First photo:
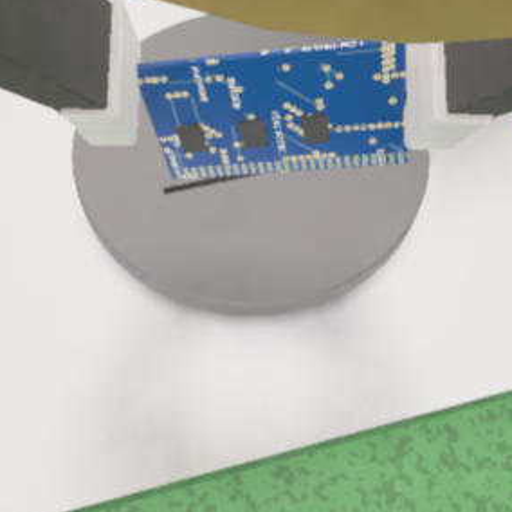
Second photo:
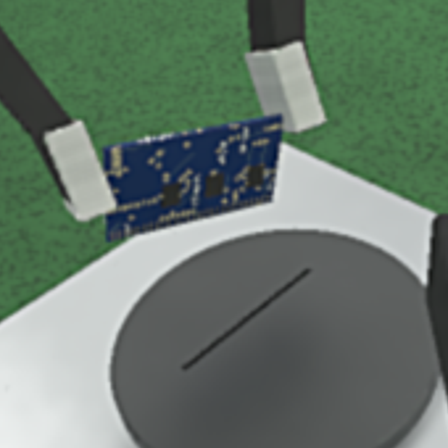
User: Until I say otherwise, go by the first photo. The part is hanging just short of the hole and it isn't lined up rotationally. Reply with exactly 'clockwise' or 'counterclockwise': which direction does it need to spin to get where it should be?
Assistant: counterclockwise

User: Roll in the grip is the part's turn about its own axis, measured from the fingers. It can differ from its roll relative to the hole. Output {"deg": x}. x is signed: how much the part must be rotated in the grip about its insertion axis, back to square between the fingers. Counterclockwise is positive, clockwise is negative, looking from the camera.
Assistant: {"deg": 3}

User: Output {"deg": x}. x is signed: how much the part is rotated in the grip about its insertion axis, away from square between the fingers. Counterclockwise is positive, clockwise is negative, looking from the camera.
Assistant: {"deg": -3}

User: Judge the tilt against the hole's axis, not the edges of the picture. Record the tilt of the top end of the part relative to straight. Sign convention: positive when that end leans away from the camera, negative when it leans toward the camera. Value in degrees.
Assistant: 9°

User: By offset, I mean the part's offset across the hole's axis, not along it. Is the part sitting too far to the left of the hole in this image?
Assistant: No

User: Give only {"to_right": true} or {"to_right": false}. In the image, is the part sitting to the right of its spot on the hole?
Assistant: {"to_right": true}

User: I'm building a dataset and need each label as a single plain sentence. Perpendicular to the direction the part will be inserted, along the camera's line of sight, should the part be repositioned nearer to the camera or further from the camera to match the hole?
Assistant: It should be repositioned further from the camera.

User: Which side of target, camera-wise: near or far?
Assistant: Near.

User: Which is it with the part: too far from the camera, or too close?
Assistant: Too close to the camera, 18.8 mm.

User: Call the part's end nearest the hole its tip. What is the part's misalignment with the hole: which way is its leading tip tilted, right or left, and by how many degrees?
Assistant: Right, 11 degrees

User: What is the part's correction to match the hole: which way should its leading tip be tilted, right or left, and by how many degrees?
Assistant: Left, 11 degrees
